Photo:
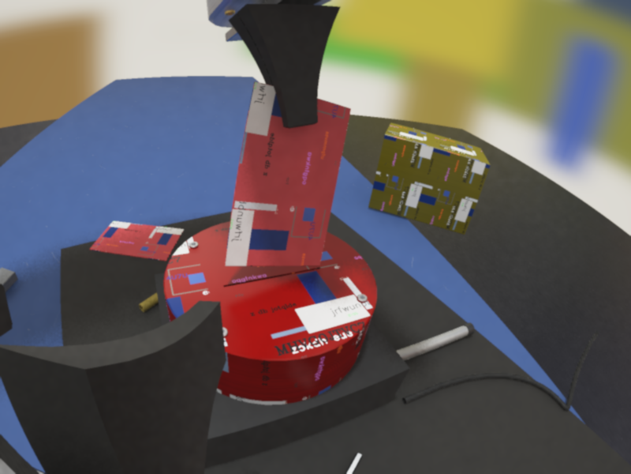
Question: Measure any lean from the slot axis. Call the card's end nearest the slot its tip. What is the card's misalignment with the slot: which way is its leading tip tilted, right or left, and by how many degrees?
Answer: Left, 4 degrees

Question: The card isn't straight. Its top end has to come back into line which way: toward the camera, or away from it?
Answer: toward

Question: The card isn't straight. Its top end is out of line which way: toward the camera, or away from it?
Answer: away

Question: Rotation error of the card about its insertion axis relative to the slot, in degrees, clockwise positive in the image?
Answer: -2

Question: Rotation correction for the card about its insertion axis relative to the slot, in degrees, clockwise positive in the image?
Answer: +2
